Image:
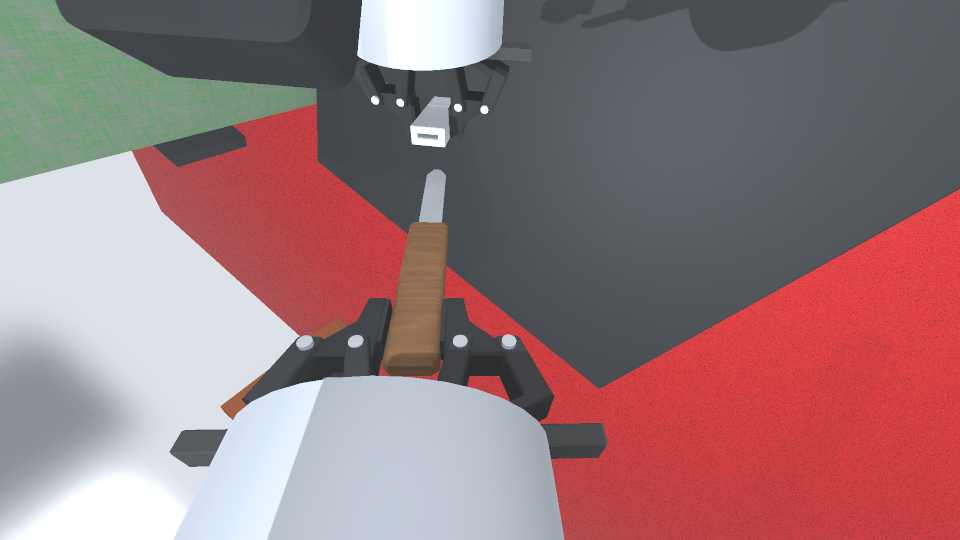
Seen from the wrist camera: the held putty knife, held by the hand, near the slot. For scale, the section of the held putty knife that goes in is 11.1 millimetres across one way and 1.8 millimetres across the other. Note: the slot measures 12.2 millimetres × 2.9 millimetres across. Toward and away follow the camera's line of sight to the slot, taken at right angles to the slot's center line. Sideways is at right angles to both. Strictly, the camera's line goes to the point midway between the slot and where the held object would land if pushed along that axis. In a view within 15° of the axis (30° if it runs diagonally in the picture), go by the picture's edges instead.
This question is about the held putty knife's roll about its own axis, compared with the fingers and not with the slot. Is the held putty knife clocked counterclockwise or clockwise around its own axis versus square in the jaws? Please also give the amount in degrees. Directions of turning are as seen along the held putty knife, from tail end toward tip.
0 degrees

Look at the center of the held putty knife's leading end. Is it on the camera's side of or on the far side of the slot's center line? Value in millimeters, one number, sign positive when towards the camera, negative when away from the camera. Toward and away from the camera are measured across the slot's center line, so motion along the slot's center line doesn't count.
-13.2

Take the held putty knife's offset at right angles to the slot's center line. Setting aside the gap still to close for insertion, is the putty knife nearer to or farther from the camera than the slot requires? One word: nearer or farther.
farther

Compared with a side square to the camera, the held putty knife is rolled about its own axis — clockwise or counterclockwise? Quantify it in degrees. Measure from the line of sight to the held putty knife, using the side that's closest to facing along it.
10 degrees counterclockwise

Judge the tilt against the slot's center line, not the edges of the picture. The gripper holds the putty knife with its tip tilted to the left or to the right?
The tip is tilted to the left.
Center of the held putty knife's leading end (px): [437, 170]
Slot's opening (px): [427, 136]
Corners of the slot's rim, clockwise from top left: [417, 133], [437, 135], [438, 140], [417, 138]
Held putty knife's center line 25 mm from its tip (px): [434, 190]
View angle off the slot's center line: 26 degrees
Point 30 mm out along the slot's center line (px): [413, 158]
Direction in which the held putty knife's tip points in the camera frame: [-0.03, -0.68, 0.73]
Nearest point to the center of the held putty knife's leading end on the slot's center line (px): [426, 138]
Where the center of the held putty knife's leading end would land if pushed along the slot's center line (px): [438, 168]
